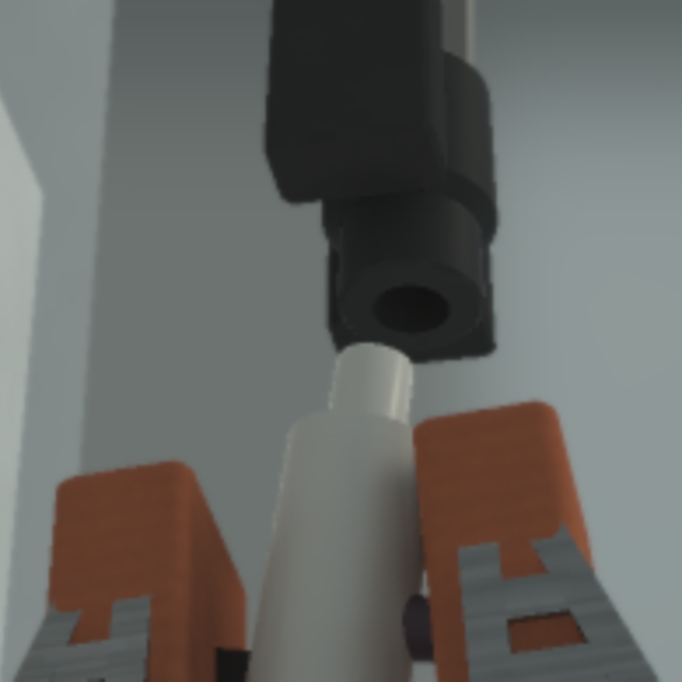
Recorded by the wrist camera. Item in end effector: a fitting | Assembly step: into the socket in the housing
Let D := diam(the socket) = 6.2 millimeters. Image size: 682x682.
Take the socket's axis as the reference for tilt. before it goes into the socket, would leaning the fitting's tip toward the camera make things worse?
yes
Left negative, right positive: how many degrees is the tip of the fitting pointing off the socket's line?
8°
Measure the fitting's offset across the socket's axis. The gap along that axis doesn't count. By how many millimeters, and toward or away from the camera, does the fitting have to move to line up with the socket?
13.1 mm away from the camera.
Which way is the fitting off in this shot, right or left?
It's off to the left.
